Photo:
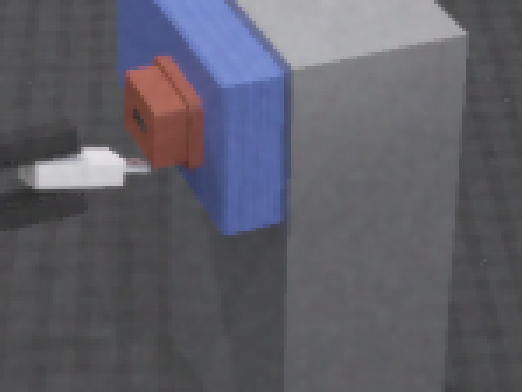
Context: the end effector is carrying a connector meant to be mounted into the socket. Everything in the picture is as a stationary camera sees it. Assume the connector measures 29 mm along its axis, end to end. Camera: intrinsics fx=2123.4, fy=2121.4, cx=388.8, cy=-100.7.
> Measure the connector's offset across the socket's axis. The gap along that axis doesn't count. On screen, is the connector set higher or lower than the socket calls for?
lower

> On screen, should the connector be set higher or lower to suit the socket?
higher

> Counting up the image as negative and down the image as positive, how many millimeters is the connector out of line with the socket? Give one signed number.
+10.8 mm

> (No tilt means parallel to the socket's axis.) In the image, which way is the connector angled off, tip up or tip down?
Tip down

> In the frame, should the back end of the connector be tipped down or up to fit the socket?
down
